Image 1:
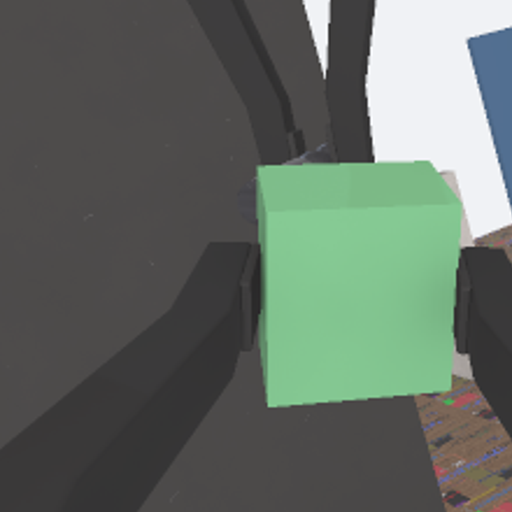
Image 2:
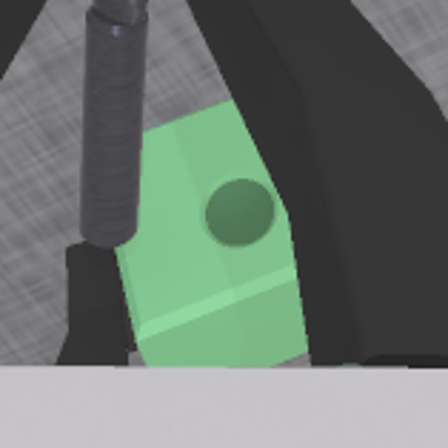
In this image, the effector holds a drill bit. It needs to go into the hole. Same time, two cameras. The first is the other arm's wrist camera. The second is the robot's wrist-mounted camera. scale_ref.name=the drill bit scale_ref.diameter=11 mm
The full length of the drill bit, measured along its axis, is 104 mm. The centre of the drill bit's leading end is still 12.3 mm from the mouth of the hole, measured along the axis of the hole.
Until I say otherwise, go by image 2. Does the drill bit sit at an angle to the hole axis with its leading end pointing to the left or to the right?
left
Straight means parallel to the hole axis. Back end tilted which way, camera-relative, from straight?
Away from the camera.
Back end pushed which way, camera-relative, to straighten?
Toward the camera.
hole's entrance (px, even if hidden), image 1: (370,227)
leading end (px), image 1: (258,202)
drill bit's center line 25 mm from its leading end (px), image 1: (283,187)
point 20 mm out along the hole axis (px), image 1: (356,196)
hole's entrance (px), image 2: (238,208)
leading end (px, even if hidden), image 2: (108,229)
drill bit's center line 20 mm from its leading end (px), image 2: (111,139)
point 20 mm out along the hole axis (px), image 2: (220,148)
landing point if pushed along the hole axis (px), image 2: (123,264)
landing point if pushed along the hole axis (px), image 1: (262,223)
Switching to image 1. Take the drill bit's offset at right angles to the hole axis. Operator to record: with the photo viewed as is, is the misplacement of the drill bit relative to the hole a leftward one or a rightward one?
Leftward
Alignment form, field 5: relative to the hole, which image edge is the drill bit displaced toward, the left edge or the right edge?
Left edge
